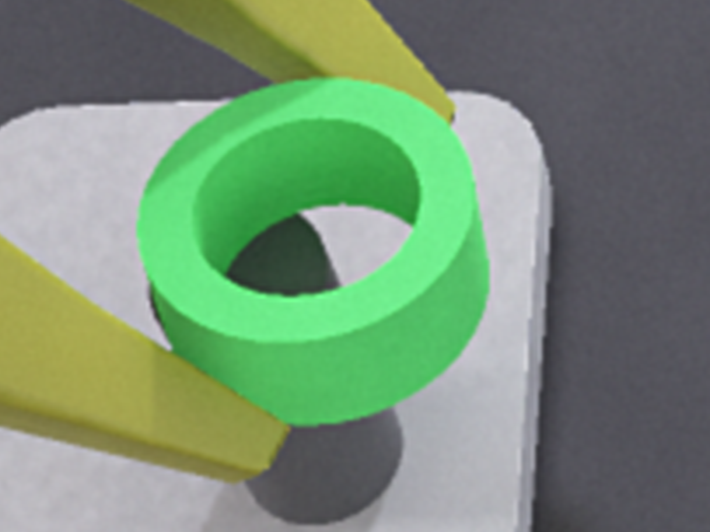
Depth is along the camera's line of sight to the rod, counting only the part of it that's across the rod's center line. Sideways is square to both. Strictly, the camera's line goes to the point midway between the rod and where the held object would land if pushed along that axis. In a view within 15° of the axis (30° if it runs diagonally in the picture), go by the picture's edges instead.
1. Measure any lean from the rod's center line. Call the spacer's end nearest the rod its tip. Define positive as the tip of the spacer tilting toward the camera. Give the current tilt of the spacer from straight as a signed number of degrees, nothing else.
6
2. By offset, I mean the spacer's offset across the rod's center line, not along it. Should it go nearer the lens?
No
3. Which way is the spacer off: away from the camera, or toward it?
toward
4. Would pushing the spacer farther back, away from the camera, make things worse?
No
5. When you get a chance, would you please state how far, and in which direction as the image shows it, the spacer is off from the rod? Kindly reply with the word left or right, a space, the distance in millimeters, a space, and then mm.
right 8 mm
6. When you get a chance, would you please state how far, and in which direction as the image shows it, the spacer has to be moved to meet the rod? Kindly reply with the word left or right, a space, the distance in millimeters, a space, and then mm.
left 8 mm
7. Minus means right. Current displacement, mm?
-8 mm
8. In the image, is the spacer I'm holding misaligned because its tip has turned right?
No
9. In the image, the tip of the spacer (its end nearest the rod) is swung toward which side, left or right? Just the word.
left
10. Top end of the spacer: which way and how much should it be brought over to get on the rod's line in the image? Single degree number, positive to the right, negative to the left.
-6°
